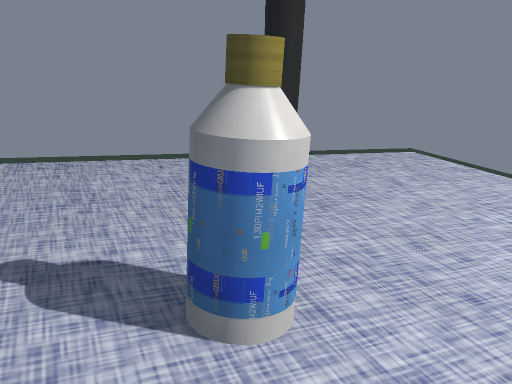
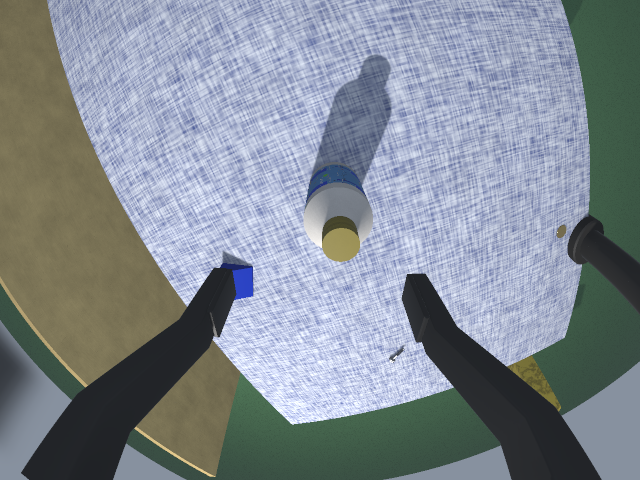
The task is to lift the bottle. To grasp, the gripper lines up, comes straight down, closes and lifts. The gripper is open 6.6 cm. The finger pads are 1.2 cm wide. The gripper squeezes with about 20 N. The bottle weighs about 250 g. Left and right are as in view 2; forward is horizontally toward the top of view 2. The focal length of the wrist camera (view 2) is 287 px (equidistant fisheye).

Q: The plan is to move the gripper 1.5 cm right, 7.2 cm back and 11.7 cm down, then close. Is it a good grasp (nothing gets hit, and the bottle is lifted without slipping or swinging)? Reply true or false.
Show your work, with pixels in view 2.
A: Open fingertips: (300, 271) and (377, 273)
Their height above the table: 12.9 cm
Way in: clear.
Between the pads: nothing. They close 1.7 cm to the side of it.
Answer: false

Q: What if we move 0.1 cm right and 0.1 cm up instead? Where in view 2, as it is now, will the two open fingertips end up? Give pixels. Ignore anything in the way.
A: (236, 282) and (406, 287)

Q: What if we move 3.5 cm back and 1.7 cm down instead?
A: (254, 318) and (385, 321)

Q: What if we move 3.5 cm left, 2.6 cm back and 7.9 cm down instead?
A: (222, 244) and (318, 247)

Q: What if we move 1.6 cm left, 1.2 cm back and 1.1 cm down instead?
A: (212, 288) and (358, 294)

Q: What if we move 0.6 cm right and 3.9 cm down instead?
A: (267, 236) and (397, 240)

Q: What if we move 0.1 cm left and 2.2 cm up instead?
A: (215, 318) and (414, 324)

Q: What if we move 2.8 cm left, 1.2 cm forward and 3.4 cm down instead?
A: (197, 220) and (331, 222)
